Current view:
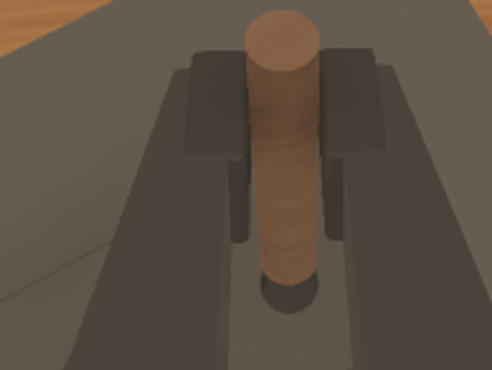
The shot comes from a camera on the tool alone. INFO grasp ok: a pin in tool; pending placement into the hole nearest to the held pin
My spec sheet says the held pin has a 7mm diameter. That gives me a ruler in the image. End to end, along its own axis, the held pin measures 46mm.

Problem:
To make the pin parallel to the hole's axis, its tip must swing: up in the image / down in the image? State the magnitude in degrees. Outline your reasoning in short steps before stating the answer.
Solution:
Tip at (288, 258)
30 mm back along its center line: (284, 129)
If it were straight, that would be at (287, 202)
The difference has a component of 76.2 px up in the image
At about 9.6 px/mm, that's 76.2 / 9.6 = 7.9 mm
Its rear end leans asin(7.9 / 30) = 15° that way, so its tip points down in the image
So: 15° up
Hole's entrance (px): (289, 283)
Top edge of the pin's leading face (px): (288, 233)
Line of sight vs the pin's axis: 26°
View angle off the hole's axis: 10°
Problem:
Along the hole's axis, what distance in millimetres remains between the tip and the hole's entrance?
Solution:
Can't tell exactly from nearly end-on: probably 9 to 27 mm. A side view would help.
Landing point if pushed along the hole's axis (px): (289, 283)
